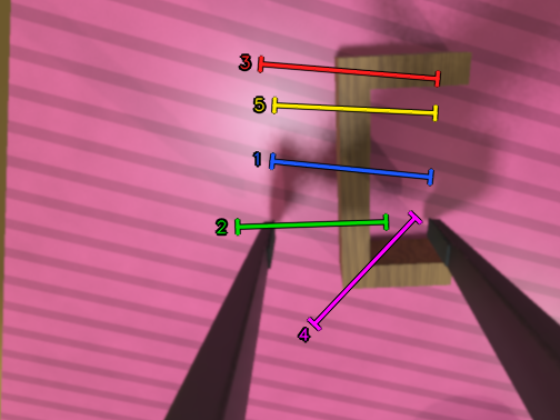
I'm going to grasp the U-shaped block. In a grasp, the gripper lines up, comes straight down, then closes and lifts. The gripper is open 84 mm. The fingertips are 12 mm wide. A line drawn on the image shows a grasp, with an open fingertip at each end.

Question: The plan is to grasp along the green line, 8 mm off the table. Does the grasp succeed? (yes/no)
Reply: yes
